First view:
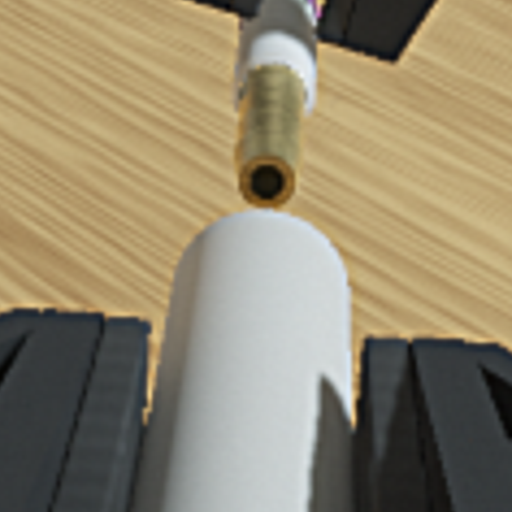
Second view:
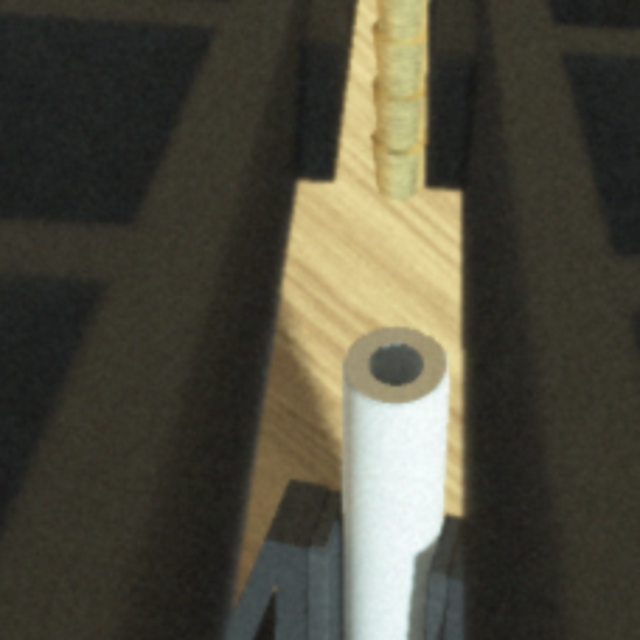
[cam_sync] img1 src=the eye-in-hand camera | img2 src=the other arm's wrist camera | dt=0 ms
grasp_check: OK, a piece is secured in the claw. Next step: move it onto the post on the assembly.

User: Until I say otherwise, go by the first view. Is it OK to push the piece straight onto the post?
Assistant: Yes. It's lined up and straight, so slide it straight on.
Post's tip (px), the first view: (267, 181)
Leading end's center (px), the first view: (260, 293)
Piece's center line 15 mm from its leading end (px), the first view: (253, 386)
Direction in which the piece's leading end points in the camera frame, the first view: [0.00, -0.38, 0.93]
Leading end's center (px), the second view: (396, 364)
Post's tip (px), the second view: (398, 185)
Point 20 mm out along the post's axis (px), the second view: (395, 344)
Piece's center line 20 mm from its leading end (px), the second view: (393, 499)
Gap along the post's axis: 23 mm
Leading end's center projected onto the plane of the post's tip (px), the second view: (400, 185)
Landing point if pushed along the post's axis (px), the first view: (268, 183)
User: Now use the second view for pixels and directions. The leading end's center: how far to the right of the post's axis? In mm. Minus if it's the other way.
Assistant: 0
